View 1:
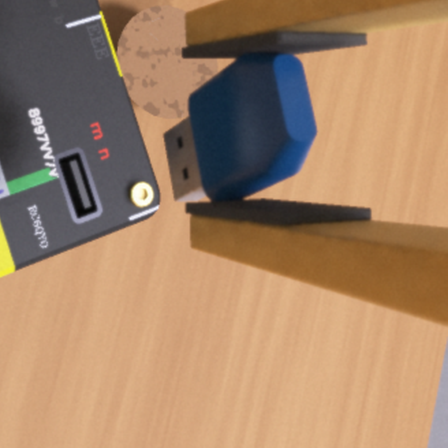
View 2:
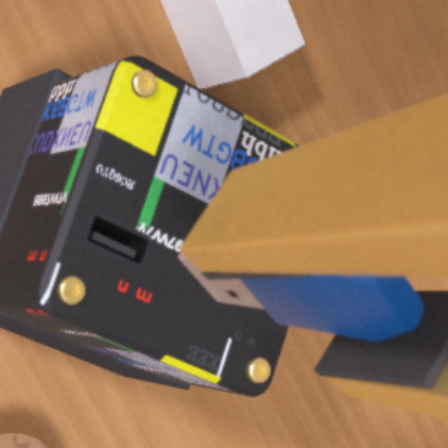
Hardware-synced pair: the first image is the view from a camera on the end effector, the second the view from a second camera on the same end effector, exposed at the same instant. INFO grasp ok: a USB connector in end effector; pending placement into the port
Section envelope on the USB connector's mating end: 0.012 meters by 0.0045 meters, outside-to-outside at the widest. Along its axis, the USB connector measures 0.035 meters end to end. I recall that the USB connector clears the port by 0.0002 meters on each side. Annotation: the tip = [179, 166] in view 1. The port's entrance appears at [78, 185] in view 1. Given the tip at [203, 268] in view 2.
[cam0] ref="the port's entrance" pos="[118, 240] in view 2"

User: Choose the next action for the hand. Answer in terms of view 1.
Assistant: Swing the USB connector's back end 11.9 deg down in the image and 2.1 deg away from the camera, pivoting on its tip. Turn it 16.0 deg counterclockwise, as seen from its back end. Move the USB connector 1.1 mm down in the image and 5.3 mm toward the camera. Then slide it straight in.
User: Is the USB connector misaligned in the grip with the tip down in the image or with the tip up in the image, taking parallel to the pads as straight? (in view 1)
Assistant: Down
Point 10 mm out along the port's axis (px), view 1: [100, 182]
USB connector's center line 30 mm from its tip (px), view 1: [274, 109]
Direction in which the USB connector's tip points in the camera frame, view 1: [-0.28, 0.31, 0.91]
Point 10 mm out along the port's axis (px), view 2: [146, 239]
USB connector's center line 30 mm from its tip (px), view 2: [365, 289]
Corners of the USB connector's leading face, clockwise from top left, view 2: [190, 234], [230, 279], [216, 302], [176, 257]
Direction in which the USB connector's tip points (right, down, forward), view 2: [-0.61, -0.10, 0.79]
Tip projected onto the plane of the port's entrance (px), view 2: [108, 267]
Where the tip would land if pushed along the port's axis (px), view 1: [101, 177]
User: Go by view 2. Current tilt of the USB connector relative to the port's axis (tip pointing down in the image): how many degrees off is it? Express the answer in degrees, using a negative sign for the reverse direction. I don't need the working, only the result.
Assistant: -5.0
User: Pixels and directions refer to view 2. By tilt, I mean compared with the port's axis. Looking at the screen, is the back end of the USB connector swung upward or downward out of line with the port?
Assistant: downward
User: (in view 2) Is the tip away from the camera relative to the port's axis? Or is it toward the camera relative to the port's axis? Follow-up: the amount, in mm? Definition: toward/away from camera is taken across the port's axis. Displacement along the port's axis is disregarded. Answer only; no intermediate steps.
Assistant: Toward, 2.1 mm
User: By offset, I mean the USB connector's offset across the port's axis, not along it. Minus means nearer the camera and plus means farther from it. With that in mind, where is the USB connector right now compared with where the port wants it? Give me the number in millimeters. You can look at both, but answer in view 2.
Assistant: -2.1 mm
